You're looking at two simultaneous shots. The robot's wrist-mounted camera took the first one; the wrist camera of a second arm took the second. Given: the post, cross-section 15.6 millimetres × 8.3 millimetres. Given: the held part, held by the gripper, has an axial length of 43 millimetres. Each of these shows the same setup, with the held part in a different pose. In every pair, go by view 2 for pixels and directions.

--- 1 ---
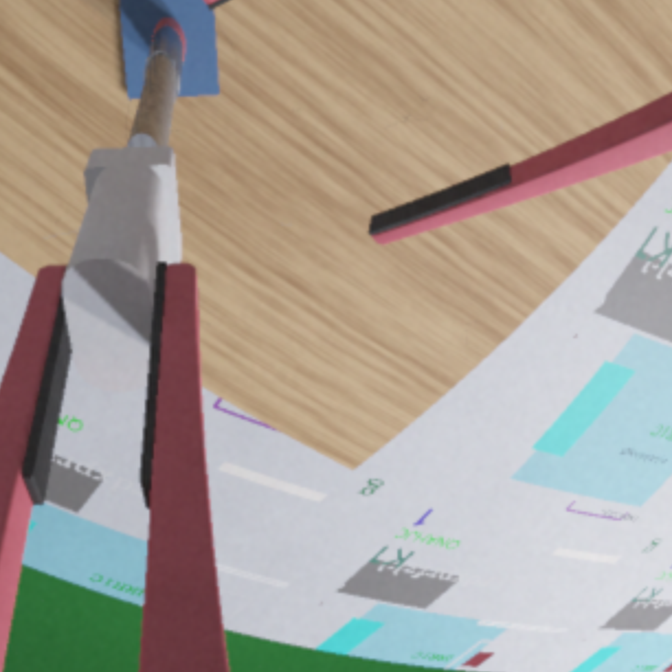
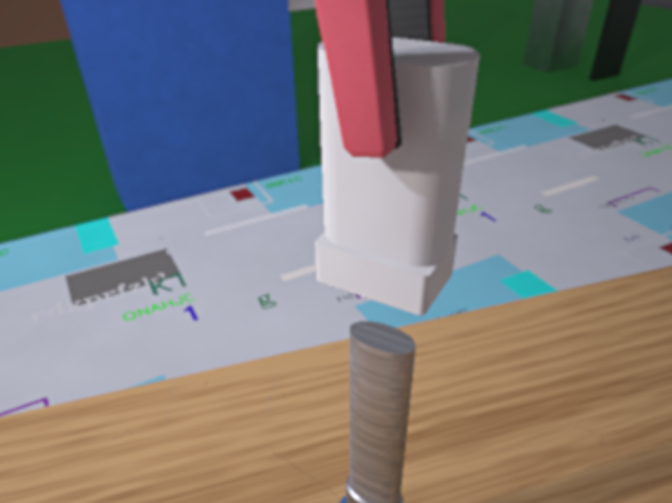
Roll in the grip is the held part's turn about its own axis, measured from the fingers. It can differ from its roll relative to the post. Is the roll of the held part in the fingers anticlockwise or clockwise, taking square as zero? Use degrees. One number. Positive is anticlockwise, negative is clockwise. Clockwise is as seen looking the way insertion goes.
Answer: 0.0
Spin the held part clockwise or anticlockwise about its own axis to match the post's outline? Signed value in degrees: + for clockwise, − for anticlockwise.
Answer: 0.0
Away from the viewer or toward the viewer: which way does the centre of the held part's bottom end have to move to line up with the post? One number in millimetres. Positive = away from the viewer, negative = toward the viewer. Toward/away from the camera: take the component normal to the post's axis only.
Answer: 0.0
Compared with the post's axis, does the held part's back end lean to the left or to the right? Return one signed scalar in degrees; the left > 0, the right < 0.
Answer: 0.0

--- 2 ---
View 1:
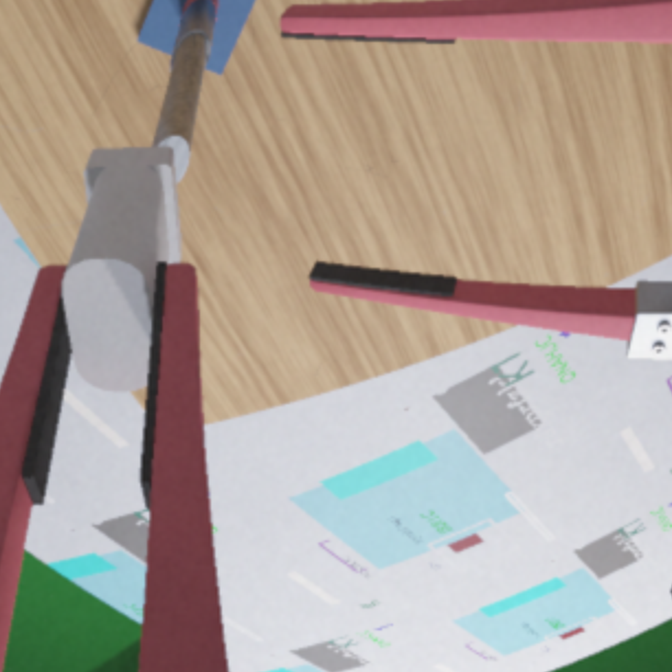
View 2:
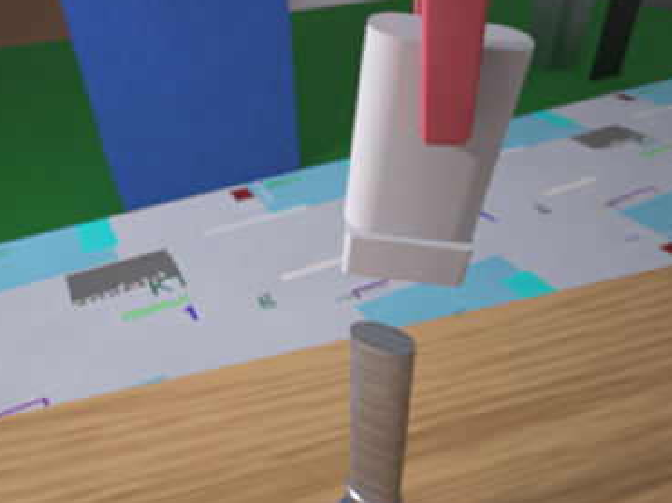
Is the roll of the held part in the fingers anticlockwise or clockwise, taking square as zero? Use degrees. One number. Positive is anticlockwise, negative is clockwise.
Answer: 0.0
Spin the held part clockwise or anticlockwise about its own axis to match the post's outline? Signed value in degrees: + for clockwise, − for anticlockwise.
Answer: 26.0
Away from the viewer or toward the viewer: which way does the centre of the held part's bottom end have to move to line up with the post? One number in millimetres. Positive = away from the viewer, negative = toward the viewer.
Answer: -3.7
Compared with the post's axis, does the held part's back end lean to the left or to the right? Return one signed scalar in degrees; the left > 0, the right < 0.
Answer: -6.6

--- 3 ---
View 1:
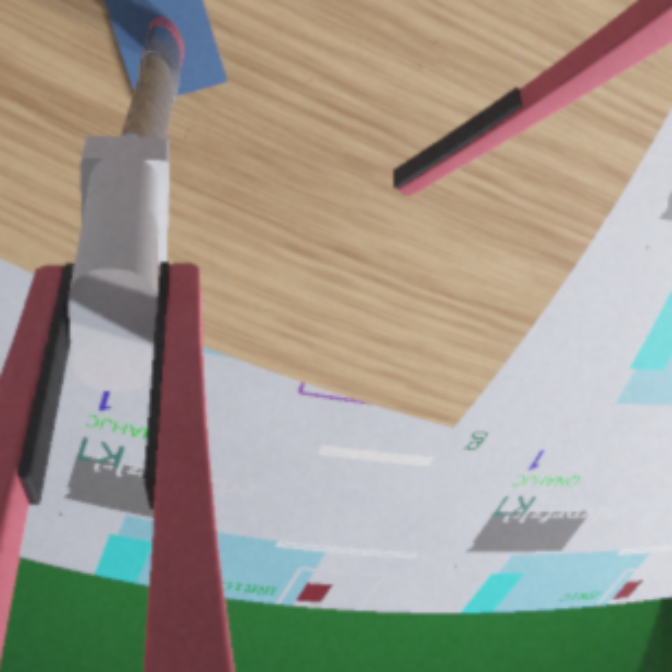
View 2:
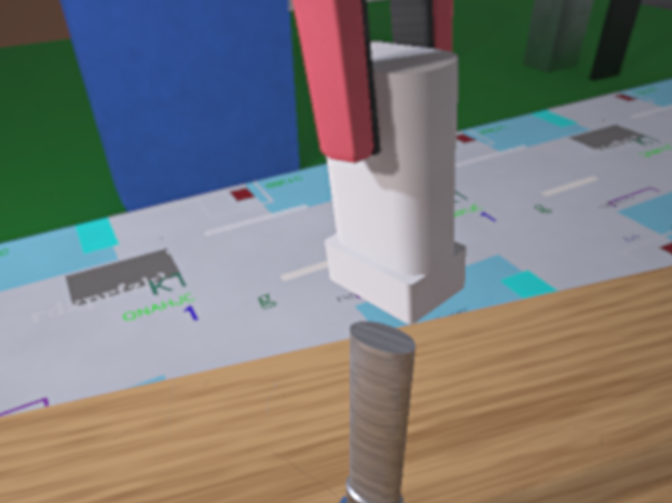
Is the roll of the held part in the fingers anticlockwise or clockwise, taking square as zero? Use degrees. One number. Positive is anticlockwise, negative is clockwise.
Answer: -6.2
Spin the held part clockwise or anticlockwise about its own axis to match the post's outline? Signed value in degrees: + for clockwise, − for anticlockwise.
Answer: -19.1
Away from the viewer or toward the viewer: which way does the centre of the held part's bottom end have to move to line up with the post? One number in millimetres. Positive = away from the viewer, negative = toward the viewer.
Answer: 0.6
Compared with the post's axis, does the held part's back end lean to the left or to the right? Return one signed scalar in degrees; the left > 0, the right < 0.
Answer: 5.7

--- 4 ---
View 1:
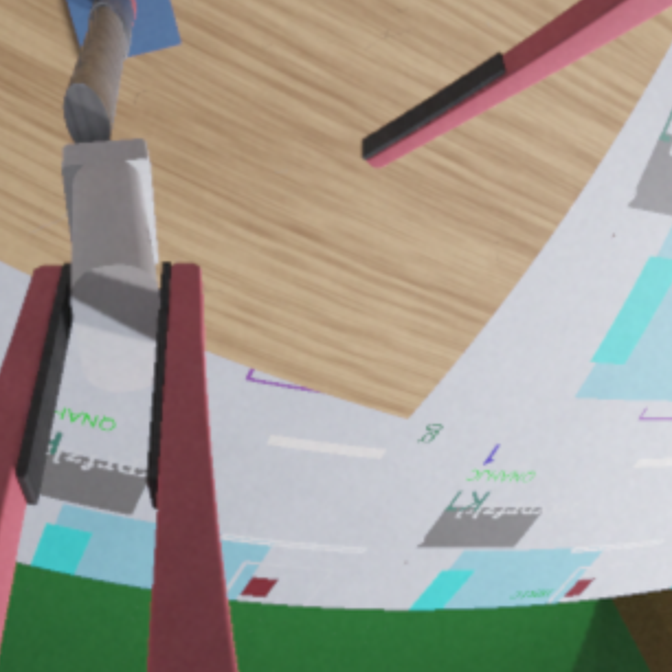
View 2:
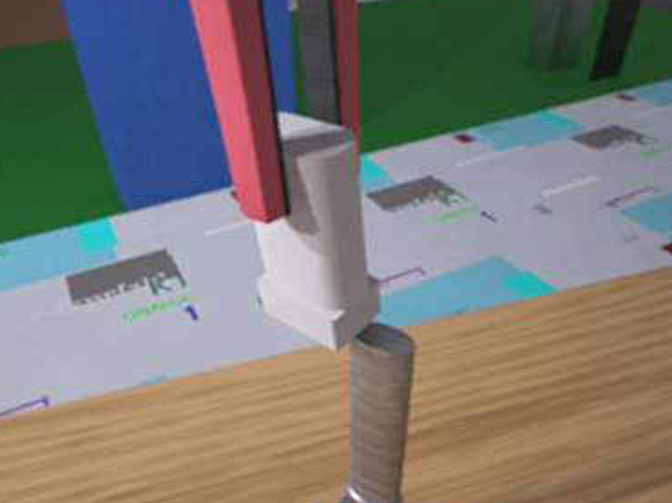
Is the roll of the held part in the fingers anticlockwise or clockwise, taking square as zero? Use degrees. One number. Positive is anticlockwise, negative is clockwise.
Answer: -1.0
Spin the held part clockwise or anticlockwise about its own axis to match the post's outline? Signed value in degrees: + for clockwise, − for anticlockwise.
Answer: -10.9
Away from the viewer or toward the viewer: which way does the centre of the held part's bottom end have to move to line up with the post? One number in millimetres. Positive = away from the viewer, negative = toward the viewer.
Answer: -7.2
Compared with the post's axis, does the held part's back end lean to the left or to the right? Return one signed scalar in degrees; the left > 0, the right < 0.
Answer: 5.0

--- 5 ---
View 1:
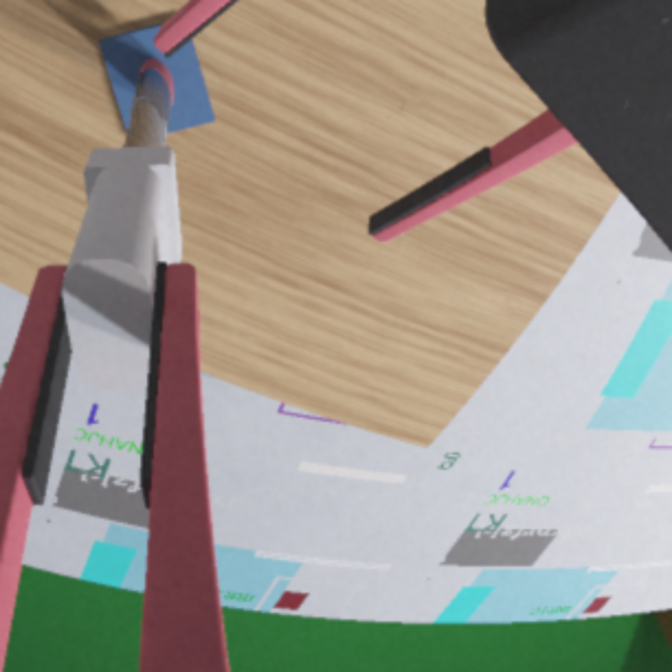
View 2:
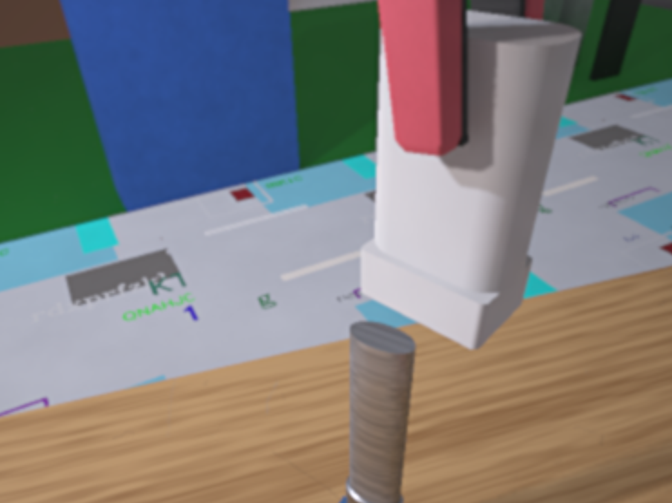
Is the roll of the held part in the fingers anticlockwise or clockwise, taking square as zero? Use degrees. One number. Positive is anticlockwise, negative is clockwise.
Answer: 0.0
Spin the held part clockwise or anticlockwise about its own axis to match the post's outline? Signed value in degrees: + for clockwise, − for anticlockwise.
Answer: -11.7
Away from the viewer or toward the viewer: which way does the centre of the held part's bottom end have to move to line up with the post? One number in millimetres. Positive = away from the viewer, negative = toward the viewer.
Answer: 13.2
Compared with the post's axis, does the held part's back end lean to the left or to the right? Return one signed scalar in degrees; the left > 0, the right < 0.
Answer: 0.0

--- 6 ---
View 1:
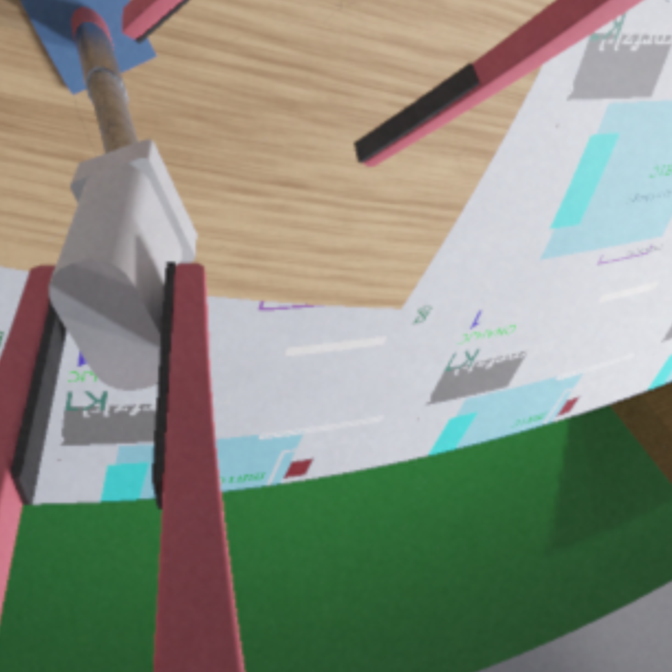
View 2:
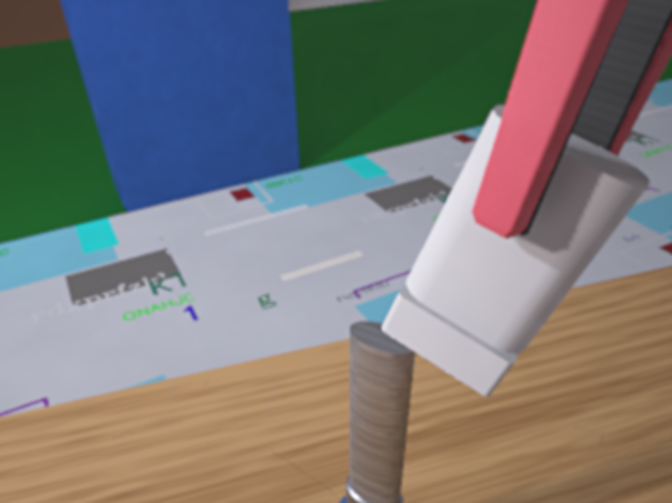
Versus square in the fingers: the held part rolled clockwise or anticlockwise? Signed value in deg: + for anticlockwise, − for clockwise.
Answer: 18.6
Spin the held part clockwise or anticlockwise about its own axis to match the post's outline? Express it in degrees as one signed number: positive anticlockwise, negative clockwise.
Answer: 0.4
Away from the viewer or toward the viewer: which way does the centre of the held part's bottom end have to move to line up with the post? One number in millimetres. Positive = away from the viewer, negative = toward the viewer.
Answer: 8.0
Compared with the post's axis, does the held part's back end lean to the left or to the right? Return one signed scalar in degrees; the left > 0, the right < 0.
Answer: -18.6
